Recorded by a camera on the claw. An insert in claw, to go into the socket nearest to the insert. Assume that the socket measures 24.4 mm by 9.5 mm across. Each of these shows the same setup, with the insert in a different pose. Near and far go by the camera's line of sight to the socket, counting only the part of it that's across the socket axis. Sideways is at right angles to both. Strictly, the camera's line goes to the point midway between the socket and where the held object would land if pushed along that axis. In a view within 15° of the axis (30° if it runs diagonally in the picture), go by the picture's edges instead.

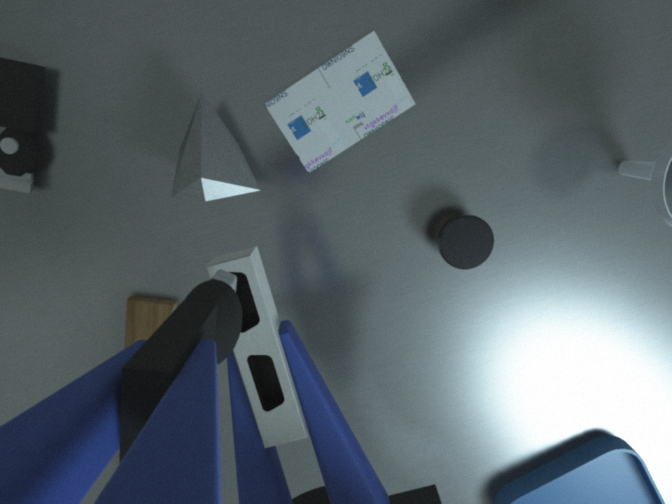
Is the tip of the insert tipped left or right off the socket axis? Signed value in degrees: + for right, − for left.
0

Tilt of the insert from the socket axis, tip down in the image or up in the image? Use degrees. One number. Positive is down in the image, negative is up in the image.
-1

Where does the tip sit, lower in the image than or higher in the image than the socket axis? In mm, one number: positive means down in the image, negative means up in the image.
-3

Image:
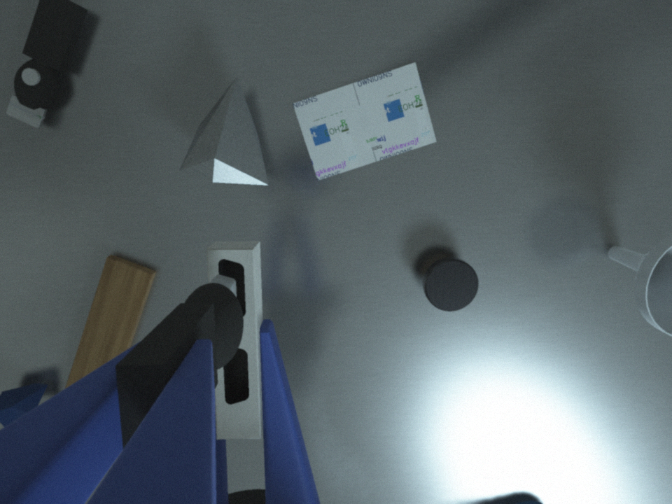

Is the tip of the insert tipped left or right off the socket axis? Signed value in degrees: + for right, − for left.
0

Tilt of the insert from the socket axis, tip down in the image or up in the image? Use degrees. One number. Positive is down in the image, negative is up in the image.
0

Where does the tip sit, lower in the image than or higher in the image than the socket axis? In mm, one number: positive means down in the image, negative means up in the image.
2

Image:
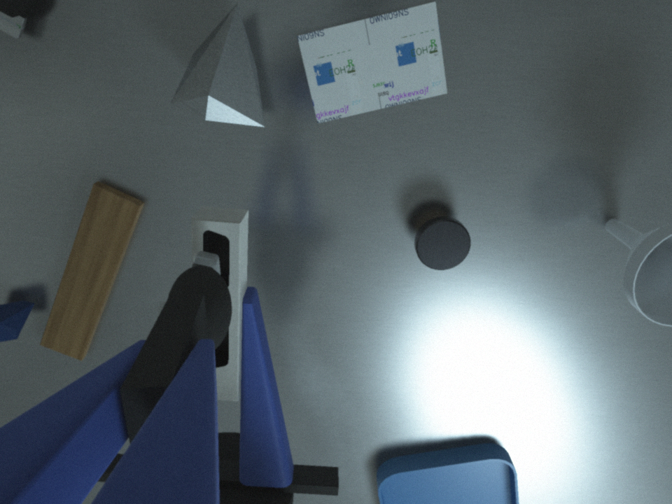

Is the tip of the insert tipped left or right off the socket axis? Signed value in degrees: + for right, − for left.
-4

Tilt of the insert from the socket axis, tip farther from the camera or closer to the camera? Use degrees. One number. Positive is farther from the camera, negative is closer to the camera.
4

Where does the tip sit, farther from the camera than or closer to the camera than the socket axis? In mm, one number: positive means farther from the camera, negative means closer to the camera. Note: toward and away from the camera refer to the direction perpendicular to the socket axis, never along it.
3

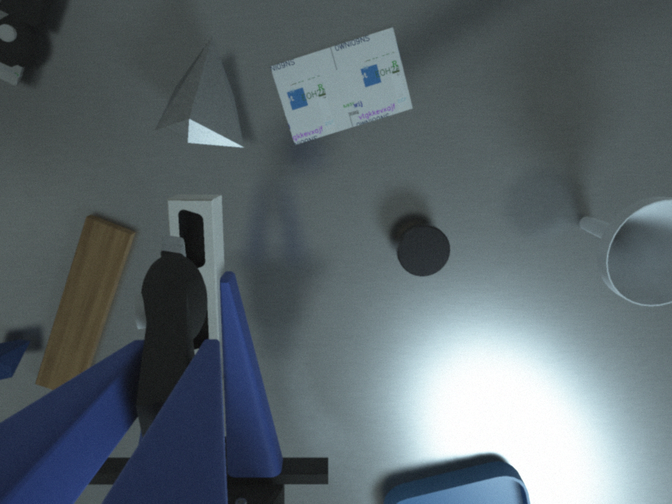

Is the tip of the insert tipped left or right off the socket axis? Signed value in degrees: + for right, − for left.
-14

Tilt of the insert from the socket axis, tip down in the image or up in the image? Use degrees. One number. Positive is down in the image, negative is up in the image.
-13

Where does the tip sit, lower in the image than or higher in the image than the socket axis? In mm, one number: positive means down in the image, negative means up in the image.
2
